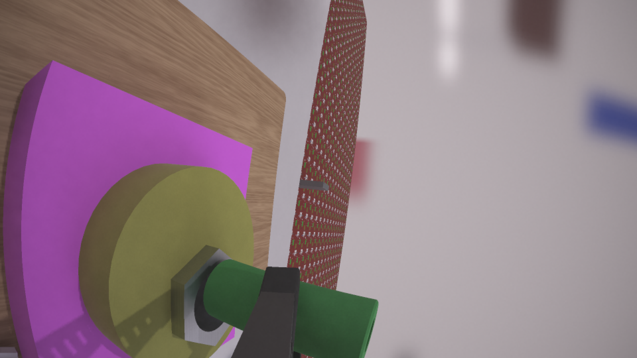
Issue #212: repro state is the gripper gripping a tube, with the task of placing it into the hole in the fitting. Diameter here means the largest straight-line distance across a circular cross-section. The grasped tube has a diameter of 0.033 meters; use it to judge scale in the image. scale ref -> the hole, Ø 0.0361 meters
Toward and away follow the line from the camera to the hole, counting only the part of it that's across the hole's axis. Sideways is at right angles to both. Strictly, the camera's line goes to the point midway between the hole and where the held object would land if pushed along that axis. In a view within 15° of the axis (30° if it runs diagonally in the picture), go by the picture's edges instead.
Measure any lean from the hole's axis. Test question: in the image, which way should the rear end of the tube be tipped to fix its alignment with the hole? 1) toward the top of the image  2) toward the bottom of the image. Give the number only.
1
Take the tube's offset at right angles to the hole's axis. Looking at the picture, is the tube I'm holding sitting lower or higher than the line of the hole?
higher
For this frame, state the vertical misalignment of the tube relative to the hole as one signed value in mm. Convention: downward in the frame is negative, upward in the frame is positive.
+7.7 mm
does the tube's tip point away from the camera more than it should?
yes
